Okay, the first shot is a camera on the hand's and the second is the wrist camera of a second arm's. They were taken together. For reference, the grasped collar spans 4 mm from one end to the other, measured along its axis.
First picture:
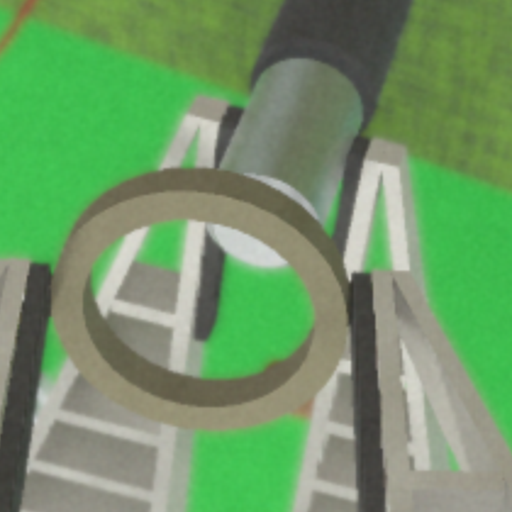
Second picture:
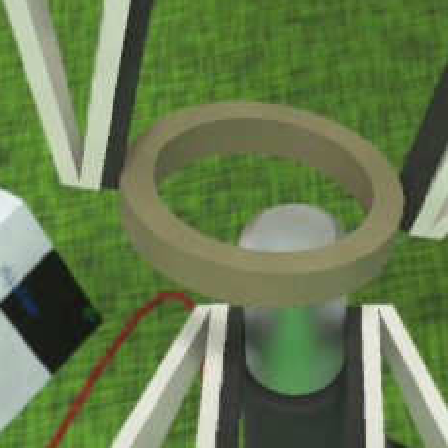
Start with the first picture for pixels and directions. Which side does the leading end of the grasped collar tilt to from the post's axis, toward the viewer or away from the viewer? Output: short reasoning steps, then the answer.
If it were straight, the grasped collar would be seen about 47° from end-on
It's seen about 37° from end-on
Its back end leans 47 - 37 = 10° toward the viewer, so its leading end points away from the viewer
Final answer: away
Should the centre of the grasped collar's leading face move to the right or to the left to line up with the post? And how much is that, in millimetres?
right, 2.6 mm
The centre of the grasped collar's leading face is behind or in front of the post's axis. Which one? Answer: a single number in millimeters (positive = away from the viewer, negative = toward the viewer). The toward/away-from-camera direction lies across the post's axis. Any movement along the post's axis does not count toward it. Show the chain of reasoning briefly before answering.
The first picture: leading end at [204, 290], post at [257, 232]
The second picture: leading end at [260, 216], post at [293, 233]
Let g be the gap along the axis, d the offset away from the first picture's camera, and s the offset to the right in the first picture
s ≈ -2.6 mm
In the first picture it looks 6.9 mm out along the axis: 0.69 g + 0.72 d + 0.01 s = 6.9
In the second picture it looks 1.7 mm out along the axis: 0.69 g - 0.71 d - 0.16 s = 1.7
Solving: g = 5.9 mm, d = 3.9 mm
Final answer: 3.9
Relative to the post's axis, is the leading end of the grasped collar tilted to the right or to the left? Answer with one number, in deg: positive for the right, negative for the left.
-6
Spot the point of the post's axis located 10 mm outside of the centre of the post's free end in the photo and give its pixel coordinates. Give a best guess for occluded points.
[229, 303]
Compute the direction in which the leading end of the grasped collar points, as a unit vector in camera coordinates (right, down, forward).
[0.08, -0.60, 0.79]
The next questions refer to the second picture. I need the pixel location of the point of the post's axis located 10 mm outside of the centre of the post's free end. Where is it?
[293, 163]
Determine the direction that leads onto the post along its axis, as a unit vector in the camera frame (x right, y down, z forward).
[-0.03, 0.62, 0.79]
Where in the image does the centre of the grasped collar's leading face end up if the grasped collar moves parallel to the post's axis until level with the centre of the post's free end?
[261, 256]
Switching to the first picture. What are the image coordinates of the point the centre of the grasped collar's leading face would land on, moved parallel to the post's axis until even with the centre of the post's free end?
[222, 249]
